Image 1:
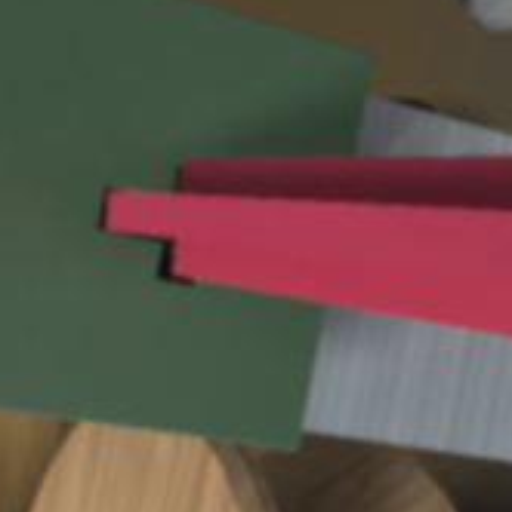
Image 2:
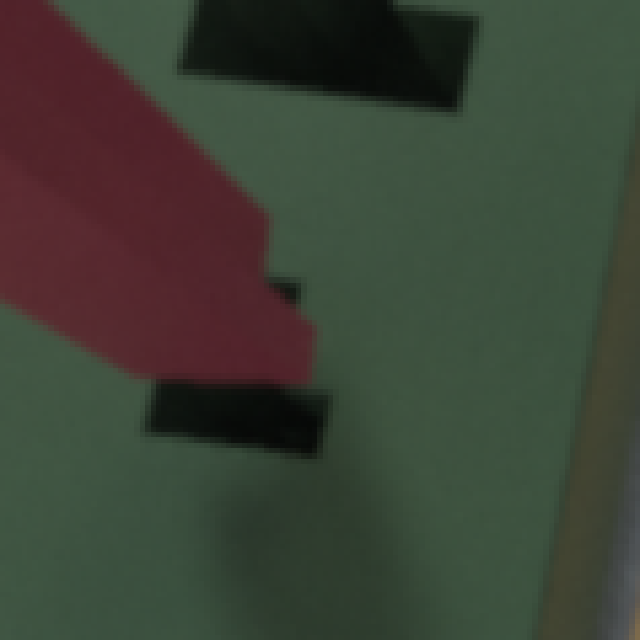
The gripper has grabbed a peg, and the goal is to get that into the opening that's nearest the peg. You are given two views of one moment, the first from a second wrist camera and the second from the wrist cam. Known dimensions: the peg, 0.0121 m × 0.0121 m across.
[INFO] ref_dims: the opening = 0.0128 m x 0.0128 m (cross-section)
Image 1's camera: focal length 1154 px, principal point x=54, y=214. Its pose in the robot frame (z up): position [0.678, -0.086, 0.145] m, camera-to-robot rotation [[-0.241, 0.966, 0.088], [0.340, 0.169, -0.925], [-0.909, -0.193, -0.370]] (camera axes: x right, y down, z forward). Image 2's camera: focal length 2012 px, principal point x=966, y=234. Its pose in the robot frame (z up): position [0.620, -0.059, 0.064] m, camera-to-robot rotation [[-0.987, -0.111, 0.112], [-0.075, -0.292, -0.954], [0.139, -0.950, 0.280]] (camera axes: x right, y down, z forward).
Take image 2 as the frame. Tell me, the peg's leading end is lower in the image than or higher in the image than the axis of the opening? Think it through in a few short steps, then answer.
Tip at x=236, y=300, opening at x=251, y=361
Gap along the axis ≈ 6.5 mm
Pushed straight in, it lands at x=262, y=321
Its miss has a component of 40.9 px up in the image
Scale that way ≈ 13.18 px/mm
Offset = 40.9 / 13.18 = 3.1 mm
Answer: Higher
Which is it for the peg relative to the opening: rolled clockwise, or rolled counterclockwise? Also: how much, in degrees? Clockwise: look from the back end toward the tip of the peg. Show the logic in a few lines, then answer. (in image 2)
Across its tip, its midline runs from x=227, y=372 to x=245, y=229
Matched to the opening, that would run from x=218, y=371 to x=254, y=229
So it's rolled about 7° counterclockwise
Answer: Counterclockwise, 7°
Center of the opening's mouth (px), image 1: x=155, y=218
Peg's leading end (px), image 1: x=157, y=214
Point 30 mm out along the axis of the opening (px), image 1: x=314, y=236
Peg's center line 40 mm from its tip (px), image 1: x=418, y=237
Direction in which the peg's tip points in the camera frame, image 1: [-0.38, -0.04, 0.92]
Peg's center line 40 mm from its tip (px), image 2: x=10, y=121
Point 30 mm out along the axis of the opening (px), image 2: x=103, y=254
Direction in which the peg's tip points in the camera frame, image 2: [-0.06, 0.27, 0.96]
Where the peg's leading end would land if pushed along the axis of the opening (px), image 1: x=130, y=211
